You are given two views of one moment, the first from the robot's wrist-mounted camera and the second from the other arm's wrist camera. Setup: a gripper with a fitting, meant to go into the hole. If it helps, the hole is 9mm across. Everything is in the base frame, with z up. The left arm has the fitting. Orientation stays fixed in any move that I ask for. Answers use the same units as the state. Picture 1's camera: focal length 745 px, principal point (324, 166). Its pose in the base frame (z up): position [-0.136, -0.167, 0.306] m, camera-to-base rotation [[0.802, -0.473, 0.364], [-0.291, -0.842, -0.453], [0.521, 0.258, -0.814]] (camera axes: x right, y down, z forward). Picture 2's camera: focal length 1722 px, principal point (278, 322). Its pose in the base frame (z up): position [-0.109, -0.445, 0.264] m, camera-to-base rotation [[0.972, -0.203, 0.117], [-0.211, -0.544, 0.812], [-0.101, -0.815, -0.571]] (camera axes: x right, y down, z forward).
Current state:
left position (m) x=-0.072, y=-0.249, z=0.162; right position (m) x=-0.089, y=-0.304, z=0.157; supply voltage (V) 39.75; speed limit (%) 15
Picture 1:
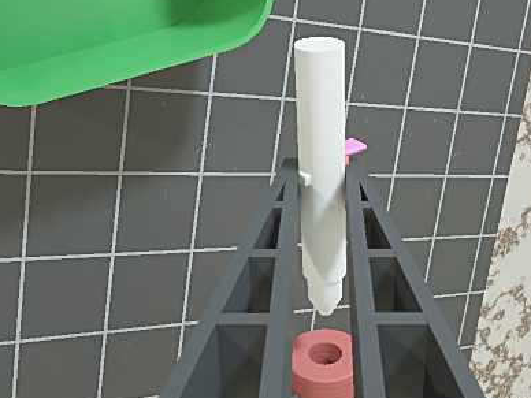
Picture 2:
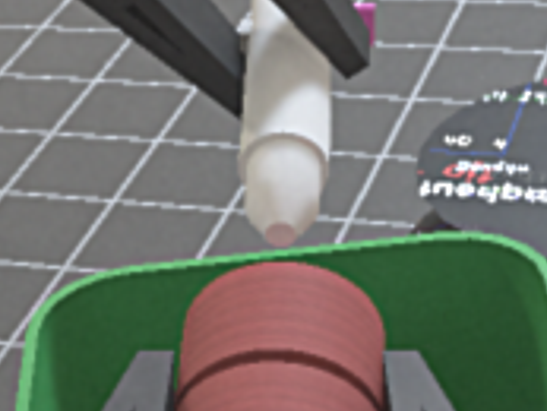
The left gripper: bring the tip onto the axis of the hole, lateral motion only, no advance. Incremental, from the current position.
x=0.001, y=0.000, z=-0.001
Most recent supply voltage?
39.75 V
